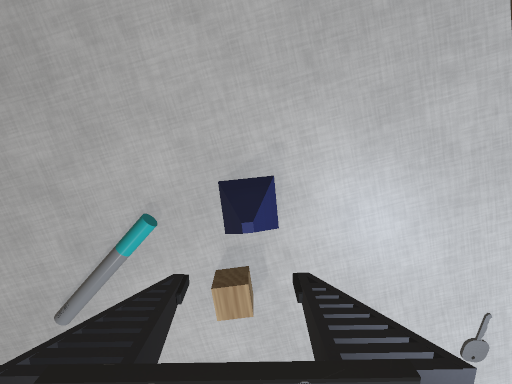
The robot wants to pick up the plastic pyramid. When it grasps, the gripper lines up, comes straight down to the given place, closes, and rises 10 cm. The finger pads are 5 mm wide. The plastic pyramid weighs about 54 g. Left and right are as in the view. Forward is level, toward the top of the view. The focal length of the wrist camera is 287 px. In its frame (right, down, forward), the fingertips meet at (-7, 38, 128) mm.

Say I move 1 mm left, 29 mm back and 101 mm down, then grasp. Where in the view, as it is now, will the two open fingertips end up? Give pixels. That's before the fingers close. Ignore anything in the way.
(216, 244) and (273, 243)

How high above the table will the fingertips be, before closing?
40 mm

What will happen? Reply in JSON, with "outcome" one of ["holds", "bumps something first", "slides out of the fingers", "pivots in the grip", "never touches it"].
{"outcome": "never touches it"}

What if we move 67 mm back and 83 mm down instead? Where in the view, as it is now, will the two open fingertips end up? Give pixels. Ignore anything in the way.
(217, 299) and (275, 298)

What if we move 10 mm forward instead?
(188, 257) and (293, 255)
